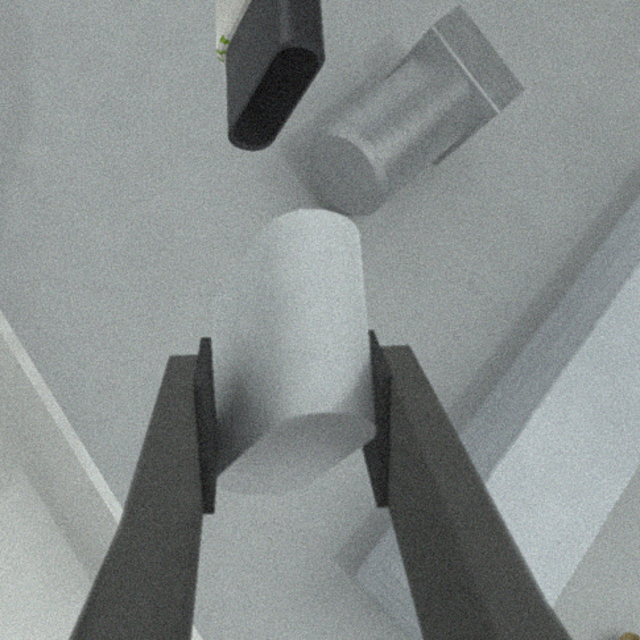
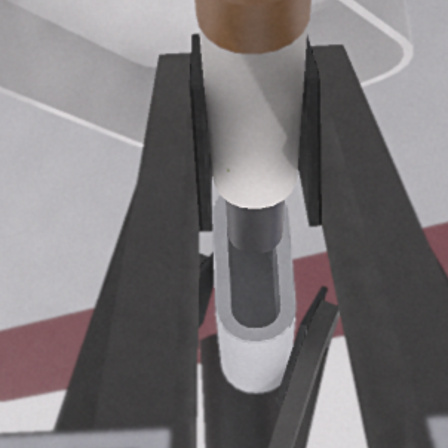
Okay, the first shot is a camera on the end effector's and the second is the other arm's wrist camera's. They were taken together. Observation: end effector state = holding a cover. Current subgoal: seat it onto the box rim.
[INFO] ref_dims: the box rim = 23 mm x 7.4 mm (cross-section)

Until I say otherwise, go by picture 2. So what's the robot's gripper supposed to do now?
It's lined up and straight, so slide it straight on.
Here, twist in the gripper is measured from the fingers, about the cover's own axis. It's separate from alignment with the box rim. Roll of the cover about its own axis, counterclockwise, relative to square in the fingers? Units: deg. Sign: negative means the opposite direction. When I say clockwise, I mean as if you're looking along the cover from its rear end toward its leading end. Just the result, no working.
-25
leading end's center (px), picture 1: (281, 271)
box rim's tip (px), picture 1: (273, 99)
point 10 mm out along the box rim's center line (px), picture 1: (276, 156)
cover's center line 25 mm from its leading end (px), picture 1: (290, 443)
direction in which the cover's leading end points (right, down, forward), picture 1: [-0.03, -0.94, 0.35]
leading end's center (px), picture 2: (252, 258)
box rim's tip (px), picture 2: (252, 176)
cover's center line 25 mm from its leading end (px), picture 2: (253, 313)
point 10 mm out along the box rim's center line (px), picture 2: (252, 208)
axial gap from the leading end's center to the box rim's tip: 28.8 mm
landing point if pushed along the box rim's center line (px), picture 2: (251, 175)
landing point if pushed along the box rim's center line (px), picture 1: (273, 99)
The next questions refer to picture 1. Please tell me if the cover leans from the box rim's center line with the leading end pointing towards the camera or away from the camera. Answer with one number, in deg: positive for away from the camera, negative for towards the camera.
0
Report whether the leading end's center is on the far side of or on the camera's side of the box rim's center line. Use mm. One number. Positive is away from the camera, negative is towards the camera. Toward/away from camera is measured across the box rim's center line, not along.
0.0
